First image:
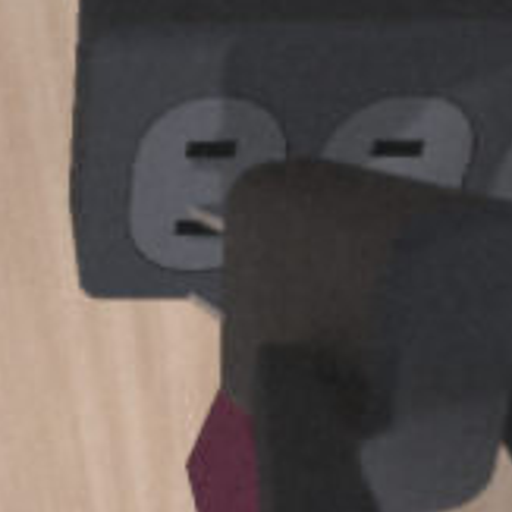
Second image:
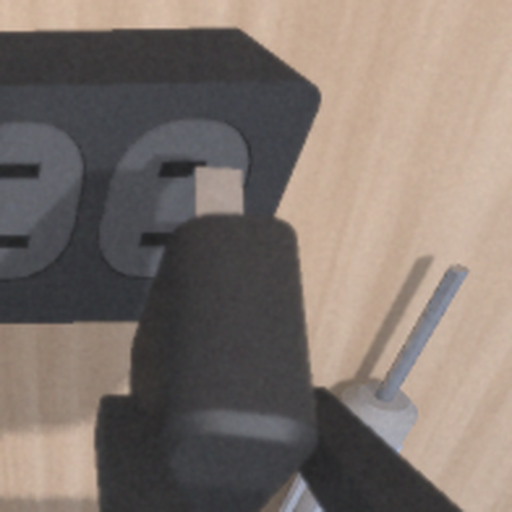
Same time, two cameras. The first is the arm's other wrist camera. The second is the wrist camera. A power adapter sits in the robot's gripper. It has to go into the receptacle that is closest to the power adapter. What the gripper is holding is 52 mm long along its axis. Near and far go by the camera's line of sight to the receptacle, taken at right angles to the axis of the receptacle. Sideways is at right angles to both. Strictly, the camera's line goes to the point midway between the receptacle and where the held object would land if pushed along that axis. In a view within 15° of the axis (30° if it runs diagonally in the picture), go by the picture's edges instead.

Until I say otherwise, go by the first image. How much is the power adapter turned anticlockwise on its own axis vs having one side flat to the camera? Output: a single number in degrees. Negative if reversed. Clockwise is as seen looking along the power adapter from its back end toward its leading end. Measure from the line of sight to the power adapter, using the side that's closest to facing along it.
32

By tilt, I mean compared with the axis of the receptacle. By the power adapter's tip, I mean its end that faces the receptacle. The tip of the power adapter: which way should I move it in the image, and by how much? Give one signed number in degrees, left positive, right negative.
-18°

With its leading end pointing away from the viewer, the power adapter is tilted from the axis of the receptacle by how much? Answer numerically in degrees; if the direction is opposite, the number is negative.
8

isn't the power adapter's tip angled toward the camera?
no

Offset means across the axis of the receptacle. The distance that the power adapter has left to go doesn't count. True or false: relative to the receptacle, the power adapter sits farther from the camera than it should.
True
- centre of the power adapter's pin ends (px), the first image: [208, 251]
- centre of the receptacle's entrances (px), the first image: [205, 189]
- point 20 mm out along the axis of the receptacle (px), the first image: [232, 254]
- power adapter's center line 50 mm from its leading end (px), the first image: [443, 373]
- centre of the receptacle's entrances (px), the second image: [171, 205]
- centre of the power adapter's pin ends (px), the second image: [203, 205]
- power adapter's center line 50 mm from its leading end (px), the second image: [206, 484]
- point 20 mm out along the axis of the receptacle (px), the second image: [210, 266]
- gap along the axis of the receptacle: 10.3 mm
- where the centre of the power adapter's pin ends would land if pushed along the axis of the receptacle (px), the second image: [183, 177]
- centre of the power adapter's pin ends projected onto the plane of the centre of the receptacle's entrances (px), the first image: [196, 219]

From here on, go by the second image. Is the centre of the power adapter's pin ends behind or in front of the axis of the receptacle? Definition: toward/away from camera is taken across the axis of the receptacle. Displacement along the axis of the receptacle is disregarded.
in front

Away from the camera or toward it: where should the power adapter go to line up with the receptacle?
Away from it
